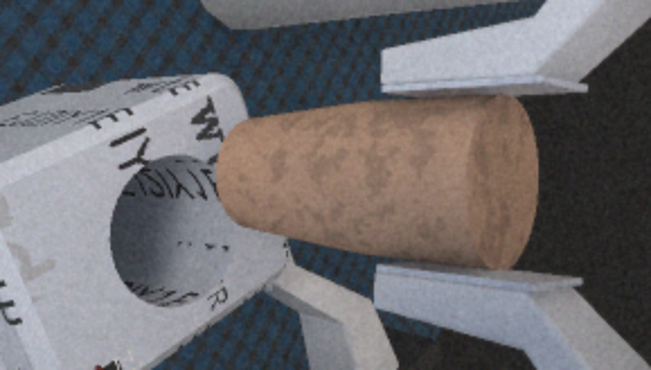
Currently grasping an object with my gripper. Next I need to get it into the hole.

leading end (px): (254, 173)
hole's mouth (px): (178, 231)
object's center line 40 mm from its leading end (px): (485, 181)
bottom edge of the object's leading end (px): (250, 228)
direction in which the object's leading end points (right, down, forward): [-0.87, -0.03, 0.49]
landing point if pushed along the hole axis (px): (239, 172)
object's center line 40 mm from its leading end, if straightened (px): (465, 180)
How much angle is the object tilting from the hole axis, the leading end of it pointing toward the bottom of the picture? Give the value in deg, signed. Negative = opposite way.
0
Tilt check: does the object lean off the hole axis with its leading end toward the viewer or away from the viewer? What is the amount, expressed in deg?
toward, 7 deg
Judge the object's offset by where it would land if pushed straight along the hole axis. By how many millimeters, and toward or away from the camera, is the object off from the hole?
10.7 mm away from the camera.
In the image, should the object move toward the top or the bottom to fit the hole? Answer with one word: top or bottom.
bottom
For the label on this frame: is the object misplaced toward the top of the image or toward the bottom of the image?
Top
